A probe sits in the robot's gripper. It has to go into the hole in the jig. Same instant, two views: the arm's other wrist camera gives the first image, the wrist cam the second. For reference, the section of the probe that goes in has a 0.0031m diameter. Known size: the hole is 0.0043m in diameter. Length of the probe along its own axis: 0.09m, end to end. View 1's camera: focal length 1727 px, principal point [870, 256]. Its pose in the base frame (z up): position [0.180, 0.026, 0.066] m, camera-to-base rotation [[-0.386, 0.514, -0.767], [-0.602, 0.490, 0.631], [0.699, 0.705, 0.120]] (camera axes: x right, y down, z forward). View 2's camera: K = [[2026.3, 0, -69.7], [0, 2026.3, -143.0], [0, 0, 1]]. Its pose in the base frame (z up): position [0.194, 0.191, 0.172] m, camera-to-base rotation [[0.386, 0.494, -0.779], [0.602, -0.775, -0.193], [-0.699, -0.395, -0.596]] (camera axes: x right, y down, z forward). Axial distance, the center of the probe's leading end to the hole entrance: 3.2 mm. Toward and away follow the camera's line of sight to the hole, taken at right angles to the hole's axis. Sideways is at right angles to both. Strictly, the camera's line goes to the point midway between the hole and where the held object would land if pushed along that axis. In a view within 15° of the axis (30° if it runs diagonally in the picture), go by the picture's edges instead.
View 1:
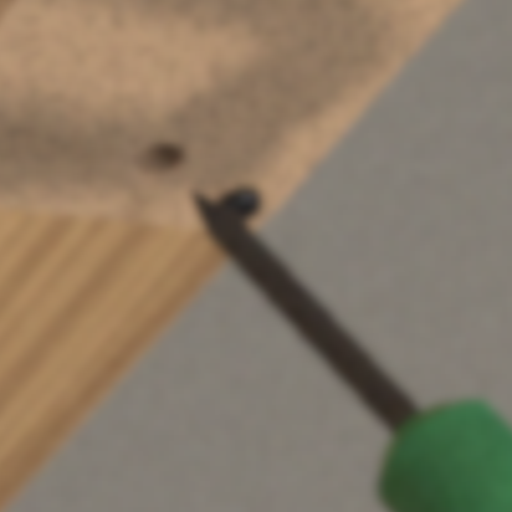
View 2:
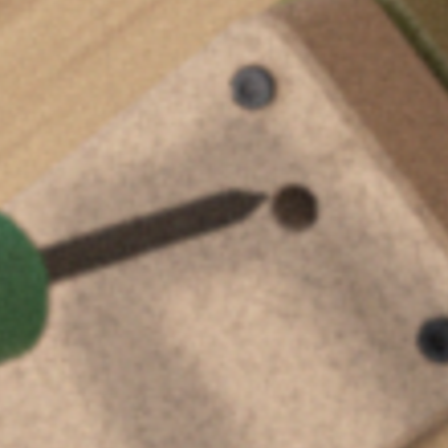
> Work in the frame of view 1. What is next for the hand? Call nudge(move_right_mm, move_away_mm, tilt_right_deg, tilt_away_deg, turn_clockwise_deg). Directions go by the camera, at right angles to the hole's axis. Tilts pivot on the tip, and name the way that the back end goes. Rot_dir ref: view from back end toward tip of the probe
nudge(-1.6, -1.4, -16, 5, 0)

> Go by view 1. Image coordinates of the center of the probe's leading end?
[192, 192]

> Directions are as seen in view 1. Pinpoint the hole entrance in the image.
[158, 161]

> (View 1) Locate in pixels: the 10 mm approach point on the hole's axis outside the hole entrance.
[194, 253]

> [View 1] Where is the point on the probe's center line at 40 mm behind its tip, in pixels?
[481, 502]

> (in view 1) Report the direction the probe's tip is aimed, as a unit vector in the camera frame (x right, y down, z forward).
[-0.70, -0.62, 0.35]

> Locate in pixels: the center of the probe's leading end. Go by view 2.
[267, 195]

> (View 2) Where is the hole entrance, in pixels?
[295, 208]

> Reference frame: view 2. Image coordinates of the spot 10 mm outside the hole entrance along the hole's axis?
[257, 232]

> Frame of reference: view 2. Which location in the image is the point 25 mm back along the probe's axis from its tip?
[74, 257]

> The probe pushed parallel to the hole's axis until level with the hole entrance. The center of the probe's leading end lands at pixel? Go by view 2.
[279, 188]

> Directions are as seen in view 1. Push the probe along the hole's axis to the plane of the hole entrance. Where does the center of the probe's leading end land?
[180, 163]

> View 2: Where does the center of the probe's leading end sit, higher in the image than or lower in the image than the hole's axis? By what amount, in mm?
higher, 2 mm
